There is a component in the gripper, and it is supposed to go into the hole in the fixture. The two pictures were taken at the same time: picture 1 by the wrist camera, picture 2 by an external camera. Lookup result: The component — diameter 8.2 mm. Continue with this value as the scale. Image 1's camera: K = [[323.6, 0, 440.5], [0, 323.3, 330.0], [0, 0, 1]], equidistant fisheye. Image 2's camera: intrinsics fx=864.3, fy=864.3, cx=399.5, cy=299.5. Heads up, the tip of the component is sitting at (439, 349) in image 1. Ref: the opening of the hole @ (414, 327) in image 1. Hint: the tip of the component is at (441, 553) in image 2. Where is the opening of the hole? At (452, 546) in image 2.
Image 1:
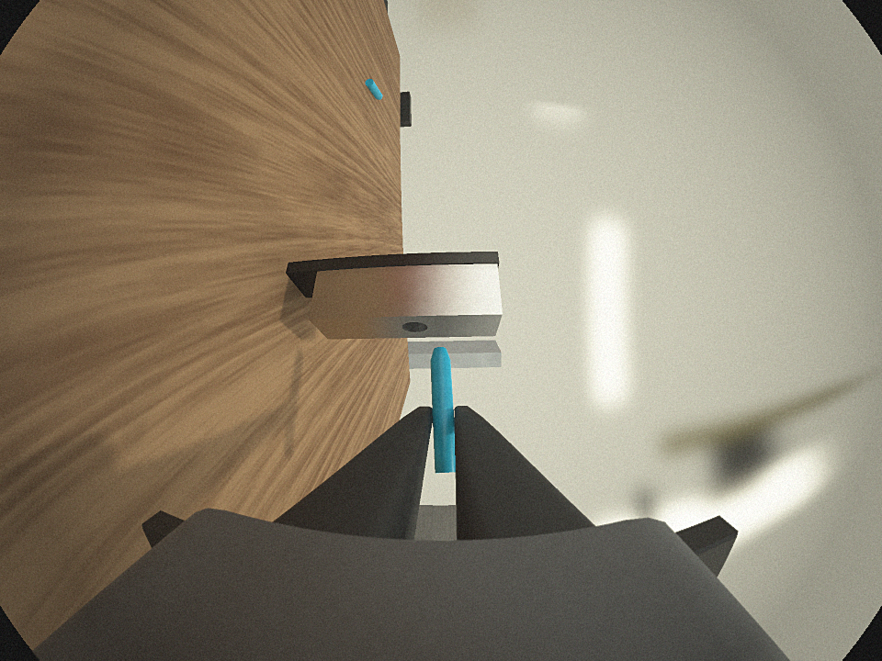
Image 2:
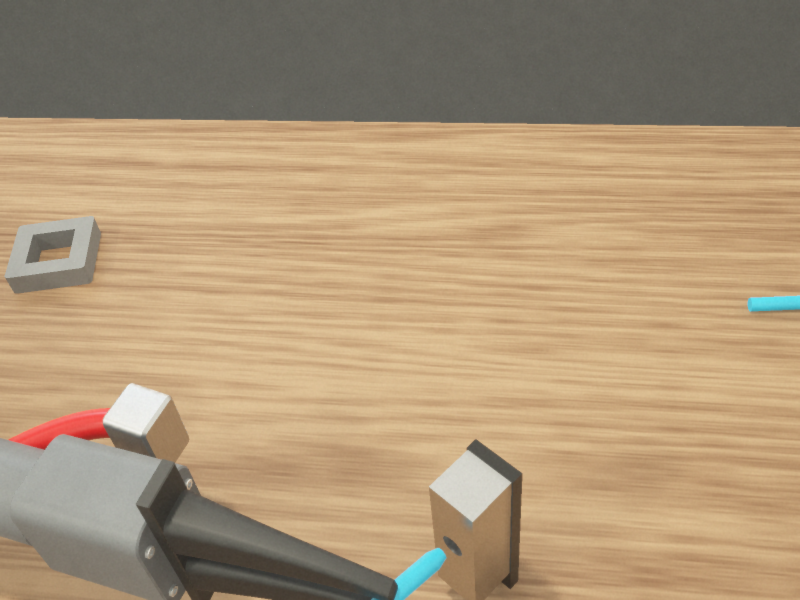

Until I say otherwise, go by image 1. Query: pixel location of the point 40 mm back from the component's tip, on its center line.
(444, 448)

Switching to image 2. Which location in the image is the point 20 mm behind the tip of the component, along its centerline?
(404, 585)

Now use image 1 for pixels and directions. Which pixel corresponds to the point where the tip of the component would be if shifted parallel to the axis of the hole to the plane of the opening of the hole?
(439, 329)

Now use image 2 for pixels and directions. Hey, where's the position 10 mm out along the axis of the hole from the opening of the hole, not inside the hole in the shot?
(436, 562)

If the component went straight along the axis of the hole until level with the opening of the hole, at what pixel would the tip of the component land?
(456, 538)

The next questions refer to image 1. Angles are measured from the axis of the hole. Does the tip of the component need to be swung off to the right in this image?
Yes.

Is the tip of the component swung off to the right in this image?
No.

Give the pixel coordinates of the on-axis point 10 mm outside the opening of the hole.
(414, 350)

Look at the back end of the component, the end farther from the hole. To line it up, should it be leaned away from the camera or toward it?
Away

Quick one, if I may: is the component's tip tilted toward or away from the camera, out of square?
Away

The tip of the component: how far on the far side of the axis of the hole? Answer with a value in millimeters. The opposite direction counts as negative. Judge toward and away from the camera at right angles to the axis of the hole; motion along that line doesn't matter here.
+2.0

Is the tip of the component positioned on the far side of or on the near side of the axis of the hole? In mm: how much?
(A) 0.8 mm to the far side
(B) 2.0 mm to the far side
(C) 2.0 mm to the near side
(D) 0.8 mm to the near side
B
